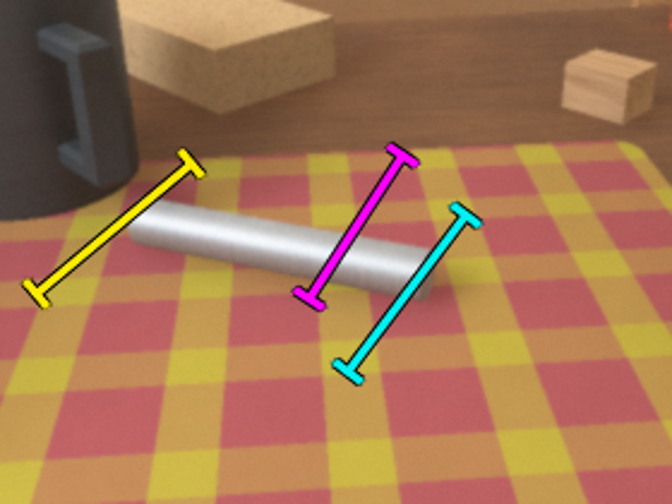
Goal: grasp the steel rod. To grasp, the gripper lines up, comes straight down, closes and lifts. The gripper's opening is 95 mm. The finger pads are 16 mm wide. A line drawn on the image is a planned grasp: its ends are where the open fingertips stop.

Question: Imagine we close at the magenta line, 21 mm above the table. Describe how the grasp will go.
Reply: The fingers miss it, and close on air.
